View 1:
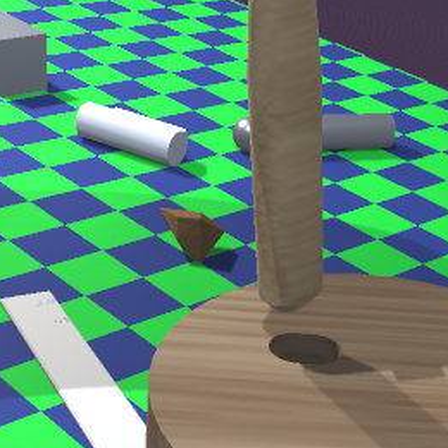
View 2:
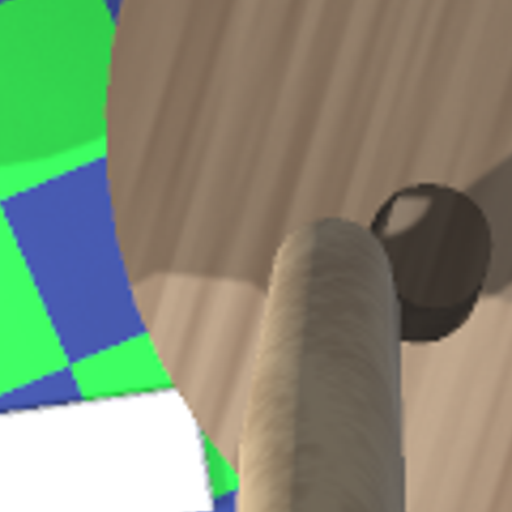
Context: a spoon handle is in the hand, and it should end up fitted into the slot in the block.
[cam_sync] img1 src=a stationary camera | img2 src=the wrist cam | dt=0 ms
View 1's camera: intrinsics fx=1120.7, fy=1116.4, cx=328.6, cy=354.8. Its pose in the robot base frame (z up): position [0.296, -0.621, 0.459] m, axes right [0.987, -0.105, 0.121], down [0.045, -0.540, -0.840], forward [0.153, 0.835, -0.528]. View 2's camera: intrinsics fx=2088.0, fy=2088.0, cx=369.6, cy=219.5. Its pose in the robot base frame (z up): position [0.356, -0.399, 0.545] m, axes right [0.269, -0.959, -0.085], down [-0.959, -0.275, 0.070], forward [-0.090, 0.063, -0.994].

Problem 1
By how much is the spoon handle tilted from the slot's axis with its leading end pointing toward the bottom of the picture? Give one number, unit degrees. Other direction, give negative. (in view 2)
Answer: -9

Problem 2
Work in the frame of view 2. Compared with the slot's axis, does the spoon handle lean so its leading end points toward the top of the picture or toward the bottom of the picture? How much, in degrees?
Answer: up, 9°

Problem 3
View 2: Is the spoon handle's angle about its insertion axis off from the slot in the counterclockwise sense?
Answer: Yes.

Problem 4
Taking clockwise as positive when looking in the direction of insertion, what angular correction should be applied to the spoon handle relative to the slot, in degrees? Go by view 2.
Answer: 30°
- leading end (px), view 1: (291,301)
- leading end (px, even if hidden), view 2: (337,283)

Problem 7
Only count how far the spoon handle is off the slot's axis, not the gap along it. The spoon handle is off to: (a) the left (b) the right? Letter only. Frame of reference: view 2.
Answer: a

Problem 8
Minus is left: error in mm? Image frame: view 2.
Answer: -8.8 mm
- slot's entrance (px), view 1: (305,348)
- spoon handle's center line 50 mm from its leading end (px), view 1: (285,118)
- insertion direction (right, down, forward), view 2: [0.09, -0.07, 0.99]

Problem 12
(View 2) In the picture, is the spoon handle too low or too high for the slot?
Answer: It's too low in the picture.

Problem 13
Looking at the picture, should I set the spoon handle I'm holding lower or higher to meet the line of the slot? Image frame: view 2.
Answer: higher
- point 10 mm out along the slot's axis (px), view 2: (417,272)
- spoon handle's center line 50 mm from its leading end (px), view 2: (325,439)
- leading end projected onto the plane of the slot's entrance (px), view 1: (287,330)
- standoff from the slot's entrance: 8.4 mm
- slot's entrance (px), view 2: (423,263)
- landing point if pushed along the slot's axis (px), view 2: (344,275)
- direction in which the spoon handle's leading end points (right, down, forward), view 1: [0.00, 0.77, 0.64]
